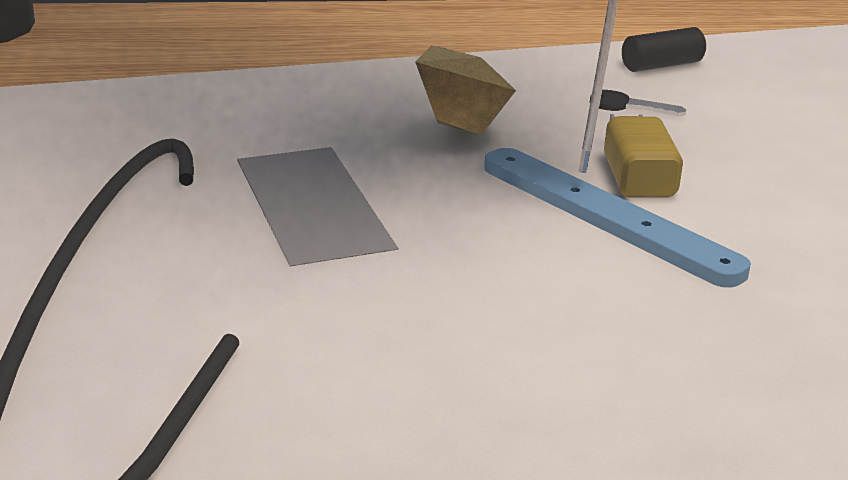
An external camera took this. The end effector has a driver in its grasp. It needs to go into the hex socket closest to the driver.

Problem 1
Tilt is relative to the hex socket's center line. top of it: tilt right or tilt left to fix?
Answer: left
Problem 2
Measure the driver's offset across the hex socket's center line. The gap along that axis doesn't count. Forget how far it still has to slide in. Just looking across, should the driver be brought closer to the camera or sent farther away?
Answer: closer
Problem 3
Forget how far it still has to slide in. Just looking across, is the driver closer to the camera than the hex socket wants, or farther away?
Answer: farther away
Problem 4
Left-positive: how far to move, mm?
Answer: 2.2 mm
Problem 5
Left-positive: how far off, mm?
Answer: -2.2 mm
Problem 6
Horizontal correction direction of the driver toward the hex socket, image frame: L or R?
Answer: L
